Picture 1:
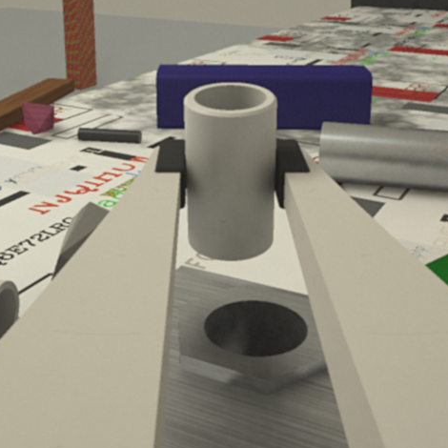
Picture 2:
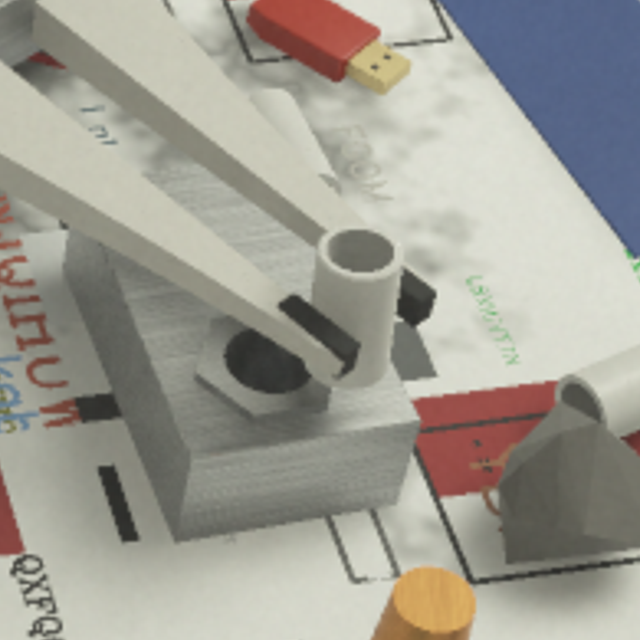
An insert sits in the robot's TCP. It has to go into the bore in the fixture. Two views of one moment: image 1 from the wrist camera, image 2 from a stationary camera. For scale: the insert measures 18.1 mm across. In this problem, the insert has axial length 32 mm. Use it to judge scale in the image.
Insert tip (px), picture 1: [230, 237]
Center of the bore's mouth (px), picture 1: [255, 326]
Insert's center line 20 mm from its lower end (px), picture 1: [230, 151]
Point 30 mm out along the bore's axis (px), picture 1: [258, 180]
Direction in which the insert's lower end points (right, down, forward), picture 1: [0.02, 0.93, 0.38]
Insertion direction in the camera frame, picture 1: [0.00, 0.96, 0.26]
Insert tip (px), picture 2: [346, 361]
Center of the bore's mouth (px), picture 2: [269, 360]
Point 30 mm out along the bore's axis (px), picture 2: [290, 267]
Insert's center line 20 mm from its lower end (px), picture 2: [354, 292]
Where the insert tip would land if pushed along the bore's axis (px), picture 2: [337, 394]
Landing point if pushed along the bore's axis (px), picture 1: [230, 284]
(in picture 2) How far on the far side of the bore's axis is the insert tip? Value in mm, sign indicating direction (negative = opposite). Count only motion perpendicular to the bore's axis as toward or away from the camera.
-5.6
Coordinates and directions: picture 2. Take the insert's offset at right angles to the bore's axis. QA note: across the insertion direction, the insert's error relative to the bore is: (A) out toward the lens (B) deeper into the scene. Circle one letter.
A
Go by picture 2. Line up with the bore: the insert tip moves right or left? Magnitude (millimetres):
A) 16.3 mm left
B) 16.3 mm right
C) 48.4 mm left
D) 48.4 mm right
A
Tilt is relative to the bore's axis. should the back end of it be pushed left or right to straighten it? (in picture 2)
right
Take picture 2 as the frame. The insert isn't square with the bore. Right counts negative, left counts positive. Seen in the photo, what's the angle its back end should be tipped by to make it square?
-5°
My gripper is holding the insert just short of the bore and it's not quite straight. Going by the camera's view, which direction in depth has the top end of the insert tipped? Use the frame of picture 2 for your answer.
Away from the camera
